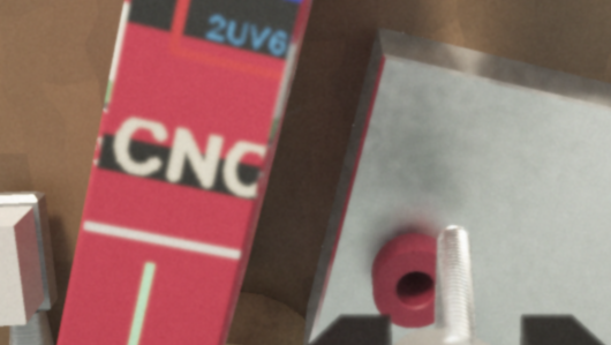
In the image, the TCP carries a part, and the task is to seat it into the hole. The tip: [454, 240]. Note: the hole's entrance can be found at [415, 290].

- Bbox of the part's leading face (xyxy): [438, 225, 470, 255]
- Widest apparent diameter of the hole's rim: 39 px
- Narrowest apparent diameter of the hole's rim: 34 px
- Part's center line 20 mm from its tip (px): [455, 301]
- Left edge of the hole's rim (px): [396, 294]
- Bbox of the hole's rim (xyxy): [396, 272, 434, 307]
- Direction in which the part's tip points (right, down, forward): [0.00, -0.24, 0.97]
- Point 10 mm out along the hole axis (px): [420, 320]
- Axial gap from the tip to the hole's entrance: 3 mm
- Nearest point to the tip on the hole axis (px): [417, 298]
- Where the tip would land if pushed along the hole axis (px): [452, 233]
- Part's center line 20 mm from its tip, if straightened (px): [472, 300]
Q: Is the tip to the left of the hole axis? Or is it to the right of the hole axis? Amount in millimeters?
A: 9 mm right
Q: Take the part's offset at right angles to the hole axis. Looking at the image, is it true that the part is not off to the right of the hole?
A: No
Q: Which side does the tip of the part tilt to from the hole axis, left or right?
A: Right
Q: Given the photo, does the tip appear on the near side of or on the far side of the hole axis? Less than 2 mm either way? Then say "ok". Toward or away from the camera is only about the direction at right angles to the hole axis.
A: Near side
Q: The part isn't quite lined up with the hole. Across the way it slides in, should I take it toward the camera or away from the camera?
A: away
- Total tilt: 7 deg
